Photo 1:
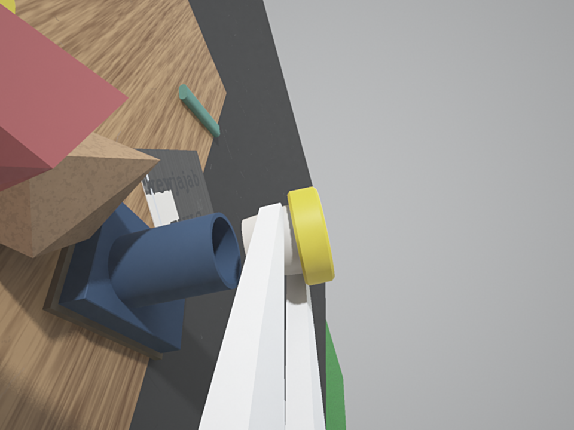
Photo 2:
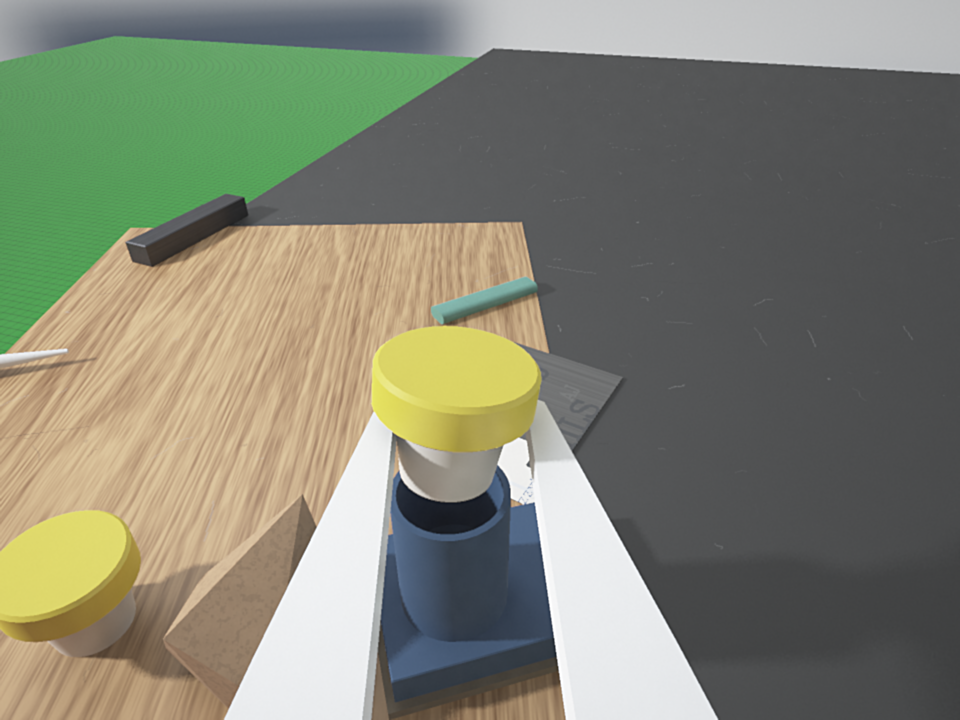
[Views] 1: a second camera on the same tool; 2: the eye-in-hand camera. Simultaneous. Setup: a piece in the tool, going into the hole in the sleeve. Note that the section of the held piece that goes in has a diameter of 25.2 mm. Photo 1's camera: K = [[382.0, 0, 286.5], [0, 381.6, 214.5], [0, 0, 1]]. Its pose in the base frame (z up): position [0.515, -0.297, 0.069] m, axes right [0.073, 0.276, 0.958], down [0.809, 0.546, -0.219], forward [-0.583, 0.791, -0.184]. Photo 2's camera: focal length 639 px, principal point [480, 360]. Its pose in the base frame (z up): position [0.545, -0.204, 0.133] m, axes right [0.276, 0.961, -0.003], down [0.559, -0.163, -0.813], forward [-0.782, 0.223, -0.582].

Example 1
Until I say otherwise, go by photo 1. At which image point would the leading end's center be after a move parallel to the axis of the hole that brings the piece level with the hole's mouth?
[225, 253]

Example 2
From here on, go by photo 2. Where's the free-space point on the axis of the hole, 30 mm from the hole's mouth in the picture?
[445, 393]

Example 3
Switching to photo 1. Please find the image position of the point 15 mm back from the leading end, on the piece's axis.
[288, 240]

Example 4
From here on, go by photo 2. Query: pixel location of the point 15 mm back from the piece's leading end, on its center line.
[452, 416]

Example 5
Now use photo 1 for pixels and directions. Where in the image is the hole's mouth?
[226, 250]

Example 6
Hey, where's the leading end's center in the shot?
[249, 248]

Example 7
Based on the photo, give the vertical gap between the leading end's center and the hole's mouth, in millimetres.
9.3

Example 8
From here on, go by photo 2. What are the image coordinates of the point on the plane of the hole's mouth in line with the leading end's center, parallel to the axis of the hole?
[448, 497]

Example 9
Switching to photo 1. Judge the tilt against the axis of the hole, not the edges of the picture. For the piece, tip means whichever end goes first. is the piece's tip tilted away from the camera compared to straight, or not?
no

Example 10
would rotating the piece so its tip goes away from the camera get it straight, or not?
yes

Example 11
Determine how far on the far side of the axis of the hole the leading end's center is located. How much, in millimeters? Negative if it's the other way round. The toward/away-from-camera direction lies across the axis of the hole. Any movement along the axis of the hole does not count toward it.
-1.7

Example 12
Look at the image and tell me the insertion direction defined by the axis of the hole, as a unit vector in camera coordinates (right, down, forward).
[-0.96, 0.22, 0.18]

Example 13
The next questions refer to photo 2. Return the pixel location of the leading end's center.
[446, 469]

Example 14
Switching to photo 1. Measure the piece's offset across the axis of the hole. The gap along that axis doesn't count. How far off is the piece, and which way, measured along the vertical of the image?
1.0 mm toward the bottom

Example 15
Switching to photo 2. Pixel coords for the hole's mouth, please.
[449, 491]

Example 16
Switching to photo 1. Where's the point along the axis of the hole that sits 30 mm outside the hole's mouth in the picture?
[303, 233]
